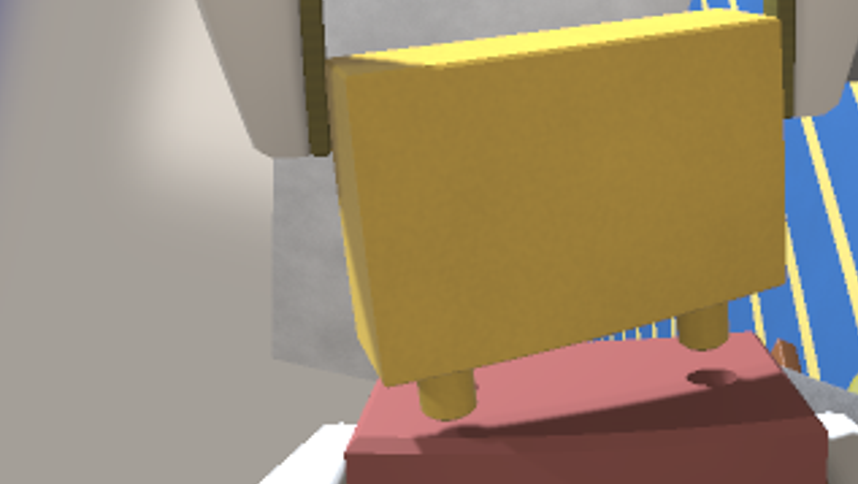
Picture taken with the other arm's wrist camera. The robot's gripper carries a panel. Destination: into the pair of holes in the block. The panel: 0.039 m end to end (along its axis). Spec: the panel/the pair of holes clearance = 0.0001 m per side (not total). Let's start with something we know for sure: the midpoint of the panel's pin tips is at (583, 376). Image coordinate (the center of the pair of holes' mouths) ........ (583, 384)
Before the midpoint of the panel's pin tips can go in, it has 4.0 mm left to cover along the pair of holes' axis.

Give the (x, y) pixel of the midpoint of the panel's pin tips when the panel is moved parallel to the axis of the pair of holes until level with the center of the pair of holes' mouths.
(584, 408)

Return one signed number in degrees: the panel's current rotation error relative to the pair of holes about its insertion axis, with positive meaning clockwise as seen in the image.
-22

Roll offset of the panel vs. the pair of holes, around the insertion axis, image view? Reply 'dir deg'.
ccw 22

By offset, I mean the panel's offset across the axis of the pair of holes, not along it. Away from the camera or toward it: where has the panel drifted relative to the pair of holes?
Toward it

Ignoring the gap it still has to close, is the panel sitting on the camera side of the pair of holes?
Yes

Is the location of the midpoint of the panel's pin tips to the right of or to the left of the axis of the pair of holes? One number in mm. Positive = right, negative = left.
0

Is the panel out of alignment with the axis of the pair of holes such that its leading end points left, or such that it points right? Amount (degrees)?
right, 2 degrees

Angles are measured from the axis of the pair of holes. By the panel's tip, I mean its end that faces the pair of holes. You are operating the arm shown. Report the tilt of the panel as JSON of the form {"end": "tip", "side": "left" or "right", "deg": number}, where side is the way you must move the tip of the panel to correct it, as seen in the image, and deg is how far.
{"end": "tip", "side": "left", "deg": 2}

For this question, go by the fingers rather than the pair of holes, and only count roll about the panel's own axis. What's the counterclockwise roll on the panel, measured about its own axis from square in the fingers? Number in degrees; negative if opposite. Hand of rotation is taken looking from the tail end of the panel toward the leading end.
12

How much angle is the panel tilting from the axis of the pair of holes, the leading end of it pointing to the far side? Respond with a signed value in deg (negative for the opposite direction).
8

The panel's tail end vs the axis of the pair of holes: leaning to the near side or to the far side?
near side
